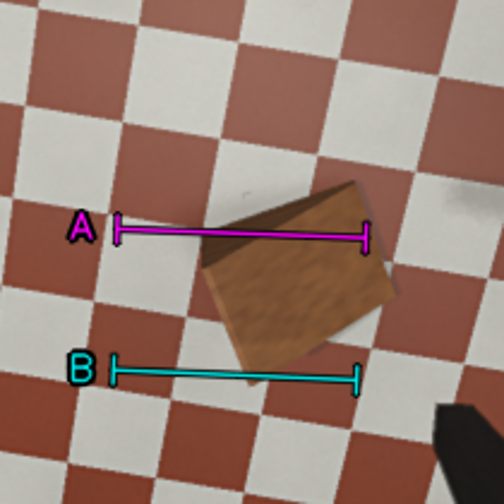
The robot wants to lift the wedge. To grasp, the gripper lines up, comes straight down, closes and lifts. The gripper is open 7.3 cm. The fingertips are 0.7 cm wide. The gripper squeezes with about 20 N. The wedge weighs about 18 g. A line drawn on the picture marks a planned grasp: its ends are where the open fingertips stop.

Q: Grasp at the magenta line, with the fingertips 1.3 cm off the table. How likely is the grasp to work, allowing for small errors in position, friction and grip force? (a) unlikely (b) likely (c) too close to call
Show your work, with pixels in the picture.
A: Open fingertips: (117, 229) and (365, 237)
Way in: clear.
The fingers overlap it by 1.3 cm from their tips.
They meet a corner or a slope.
That's too steep for friction to hold.
Answer: a
